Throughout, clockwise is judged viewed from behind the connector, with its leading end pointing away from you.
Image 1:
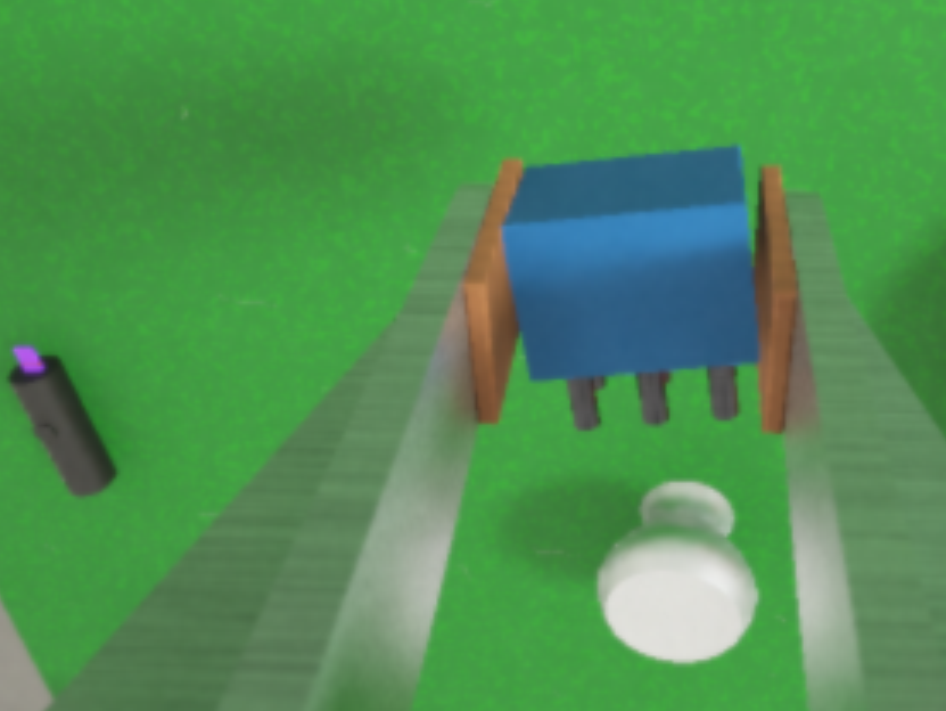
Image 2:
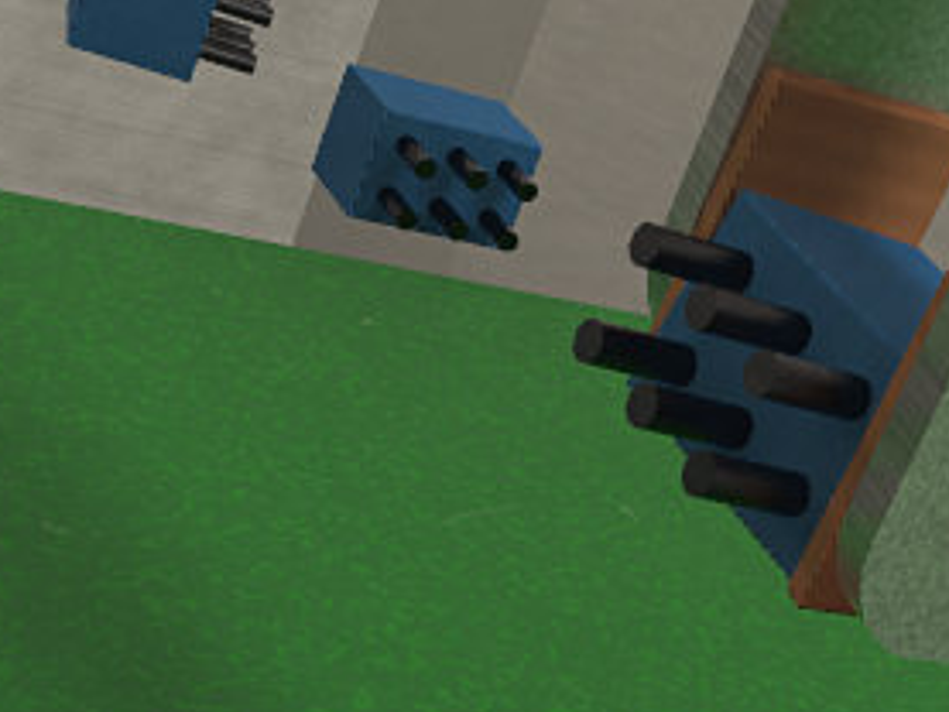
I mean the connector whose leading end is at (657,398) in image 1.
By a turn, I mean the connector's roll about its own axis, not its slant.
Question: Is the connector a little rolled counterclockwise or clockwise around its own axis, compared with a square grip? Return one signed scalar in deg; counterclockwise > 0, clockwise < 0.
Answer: -0.5

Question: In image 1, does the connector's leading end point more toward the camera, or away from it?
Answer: away
